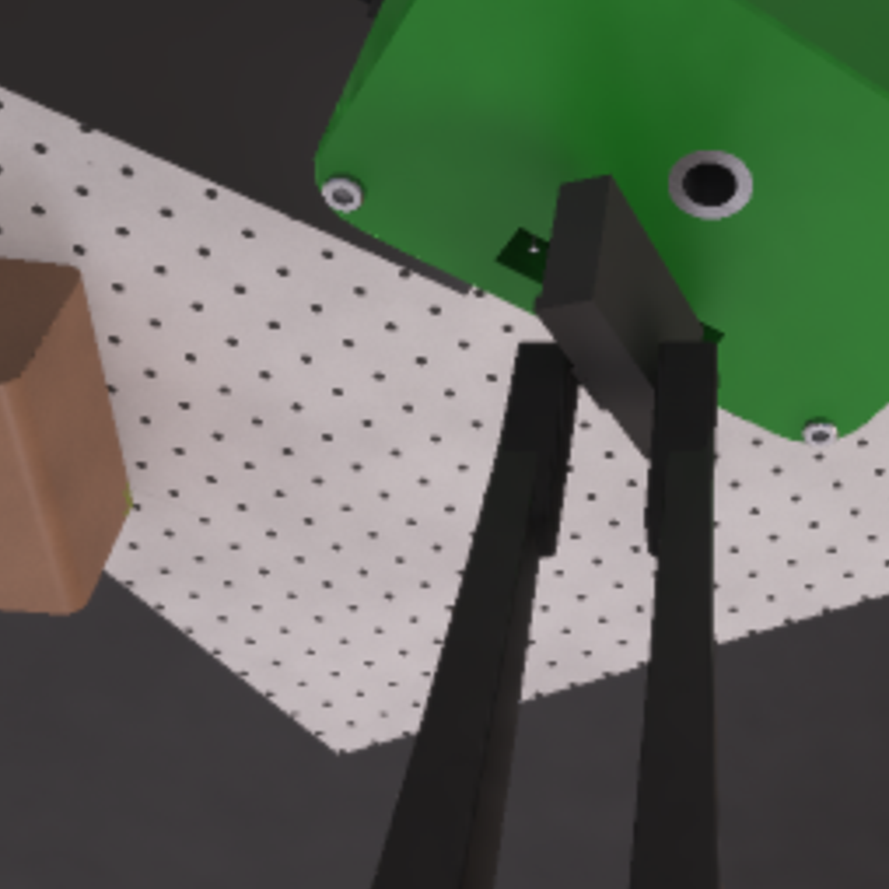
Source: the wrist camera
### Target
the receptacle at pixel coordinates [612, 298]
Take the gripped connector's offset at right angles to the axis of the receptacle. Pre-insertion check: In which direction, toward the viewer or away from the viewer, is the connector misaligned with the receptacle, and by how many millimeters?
Toward the viewer, 11 mm
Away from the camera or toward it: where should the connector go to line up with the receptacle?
Away from it
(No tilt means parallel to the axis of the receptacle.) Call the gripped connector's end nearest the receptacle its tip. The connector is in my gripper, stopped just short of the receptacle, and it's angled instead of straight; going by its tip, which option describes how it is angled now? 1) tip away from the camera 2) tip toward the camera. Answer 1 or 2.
2
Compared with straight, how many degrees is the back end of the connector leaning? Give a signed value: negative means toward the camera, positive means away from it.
+12°
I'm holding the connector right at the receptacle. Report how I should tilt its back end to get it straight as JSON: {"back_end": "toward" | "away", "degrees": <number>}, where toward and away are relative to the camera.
{"back_end": "toward", "degrees": 12}
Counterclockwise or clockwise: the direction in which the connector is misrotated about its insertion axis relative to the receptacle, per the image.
clockwise
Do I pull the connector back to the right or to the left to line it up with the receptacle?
left
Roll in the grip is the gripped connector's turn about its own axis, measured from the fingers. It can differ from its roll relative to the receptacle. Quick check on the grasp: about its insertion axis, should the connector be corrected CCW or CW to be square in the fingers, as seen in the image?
CW
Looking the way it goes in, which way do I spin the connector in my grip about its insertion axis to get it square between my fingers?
Clockwise
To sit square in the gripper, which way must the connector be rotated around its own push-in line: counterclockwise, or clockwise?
It must be rotated clockwise, by 18 degrees.
